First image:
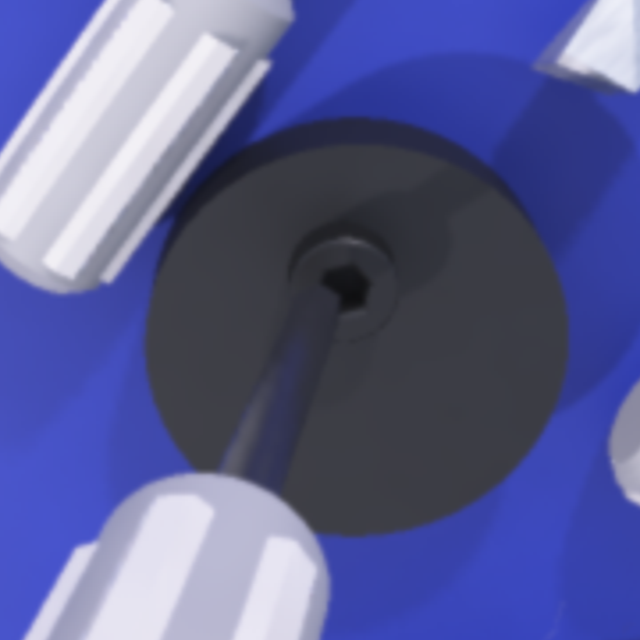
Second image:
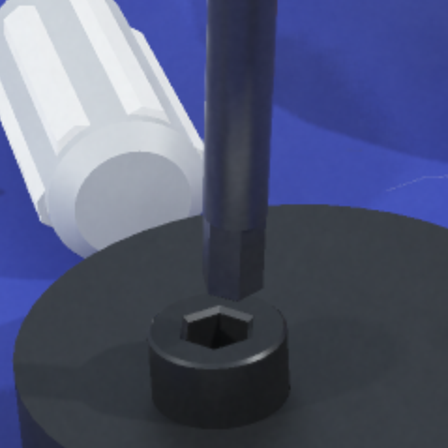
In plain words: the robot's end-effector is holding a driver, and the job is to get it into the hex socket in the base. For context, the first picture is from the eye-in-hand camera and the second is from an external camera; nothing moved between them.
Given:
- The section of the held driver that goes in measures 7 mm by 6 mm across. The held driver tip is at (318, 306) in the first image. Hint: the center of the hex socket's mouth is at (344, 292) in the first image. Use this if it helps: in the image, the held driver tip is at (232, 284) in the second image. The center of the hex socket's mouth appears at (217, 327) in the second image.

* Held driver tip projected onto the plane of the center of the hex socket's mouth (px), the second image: (235, 343)
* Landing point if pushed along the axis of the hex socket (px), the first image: (316, 287)
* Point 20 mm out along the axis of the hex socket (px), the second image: (207, 170)
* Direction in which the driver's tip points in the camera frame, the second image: [-0.05, 0.79, 0.61]
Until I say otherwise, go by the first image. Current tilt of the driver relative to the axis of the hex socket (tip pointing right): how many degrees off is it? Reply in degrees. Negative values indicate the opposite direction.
+8.5
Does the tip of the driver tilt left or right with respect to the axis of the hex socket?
Right
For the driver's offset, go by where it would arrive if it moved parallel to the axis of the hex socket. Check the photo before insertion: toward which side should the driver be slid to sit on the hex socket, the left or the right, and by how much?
The right, 3.9 mm
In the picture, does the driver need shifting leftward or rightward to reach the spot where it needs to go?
It needs shifting rightward.
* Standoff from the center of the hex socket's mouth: 0.76 cm
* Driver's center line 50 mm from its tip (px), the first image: (261, 451)
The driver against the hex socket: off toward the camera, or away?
toward the camera
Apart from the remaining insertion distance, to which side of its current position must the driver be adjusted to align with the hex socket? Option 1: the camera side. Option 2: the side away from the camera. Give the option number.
2
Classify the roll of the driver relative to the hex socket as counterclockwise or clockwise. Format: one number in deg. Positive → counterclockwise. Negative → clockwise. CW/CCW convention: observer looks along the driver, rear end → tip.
+14.0
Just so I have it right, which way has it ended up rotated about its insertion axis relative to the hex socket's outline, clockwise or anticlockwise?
Anticlockwise
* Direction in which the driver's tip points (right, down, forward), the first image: [0.18, -0.44, 0.88]
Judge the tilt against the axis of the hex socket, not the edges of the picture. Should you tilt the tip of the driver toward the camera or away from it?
toward
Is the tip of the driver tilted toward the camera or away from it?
away
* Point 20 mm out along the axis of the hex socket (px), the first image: (351, 344)
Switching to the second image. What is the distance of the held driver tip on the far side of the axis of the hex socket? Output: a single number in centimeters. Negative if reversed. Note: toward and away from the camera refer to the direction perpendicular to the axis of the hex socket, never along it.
-0.35
